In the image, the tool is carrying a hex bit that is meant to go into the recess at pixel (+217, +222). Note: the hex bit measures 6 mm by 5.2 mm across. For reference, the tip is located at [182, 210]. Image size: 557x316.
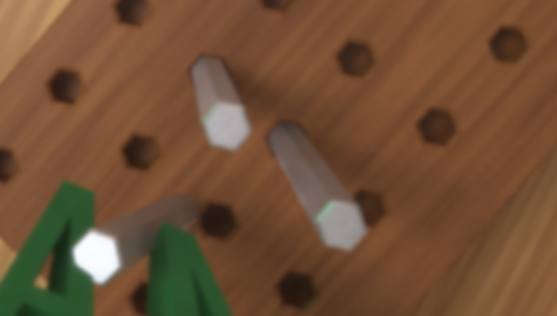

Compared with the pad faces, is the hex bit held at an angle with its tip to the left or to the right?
right
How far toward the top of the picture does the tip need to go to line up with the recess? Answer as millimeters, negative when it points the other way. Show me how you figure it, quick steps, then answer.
Tip at [182, 210], recess at [217, 222]
Gap along the axis ≈ 1.9 mm
Pushed straight in, it lands at [182, 207]
Its miss has a component of 13.2 px toward the top of the picture
Scale that way ≈ 6.0 px/mm
Offset = 13.2 / 6.0 = 2.2 mm
So: -2.2
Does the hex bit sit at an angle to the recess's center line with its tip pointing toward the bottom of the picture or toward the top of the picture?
down
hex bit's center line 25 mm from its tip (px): [154, 226]
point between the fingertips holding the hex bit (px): [122, 219]
